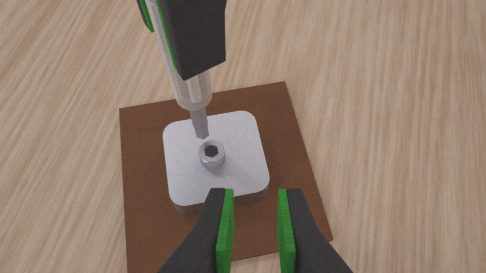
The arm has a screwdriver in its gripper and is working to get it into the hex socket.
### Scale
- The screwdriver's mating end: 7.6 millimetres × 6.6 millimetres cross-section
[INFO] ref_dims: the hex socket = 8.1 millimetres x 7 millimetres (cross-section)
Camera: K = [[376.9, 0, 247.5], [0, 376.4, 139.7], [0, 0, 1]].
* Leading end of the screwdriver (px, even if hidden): [202, 133]
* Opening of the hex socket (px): [211, 151]
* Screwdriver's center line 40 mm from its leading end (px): [192, 89]
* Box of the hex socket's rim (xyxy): [204, 144, 218, 157]
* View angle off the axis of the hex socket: 27°
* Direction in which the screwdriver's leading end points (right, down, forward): [0.00, 0.46, 0.89]
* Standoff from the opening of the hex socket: 6.7 mm
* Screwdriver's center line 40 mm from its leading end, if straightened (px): [192, 88]
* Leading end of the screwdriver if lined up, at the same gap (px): [210, 145]
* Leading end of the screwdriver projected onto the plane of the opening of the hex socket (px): [203, 139]

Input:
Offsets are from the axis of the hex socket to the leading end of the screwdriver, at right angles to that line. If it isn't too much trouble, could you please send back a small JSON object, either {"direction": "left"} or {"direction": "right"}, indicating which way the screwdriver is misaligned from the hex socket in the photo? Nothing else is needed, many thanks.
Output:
{"direction": "left"}

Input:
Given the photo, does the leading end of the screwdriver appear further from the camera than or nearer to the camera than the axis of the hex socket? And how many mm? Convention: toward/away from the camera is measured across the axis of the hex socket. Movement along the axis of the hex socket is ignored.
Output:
Further, 7.7 mm

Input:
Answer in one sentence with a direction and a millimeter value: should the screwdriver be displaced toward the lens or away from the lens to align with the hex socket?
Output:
It should be displaced 7.7 mm toward the lens.

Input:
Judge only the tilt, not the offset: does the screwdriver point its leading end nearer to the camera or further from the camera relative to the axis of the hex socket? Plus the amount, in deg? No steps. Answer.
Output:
0°

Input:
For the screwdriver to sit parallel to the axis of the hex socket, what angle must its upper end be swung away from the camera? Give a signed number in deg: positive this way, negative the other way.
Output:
0
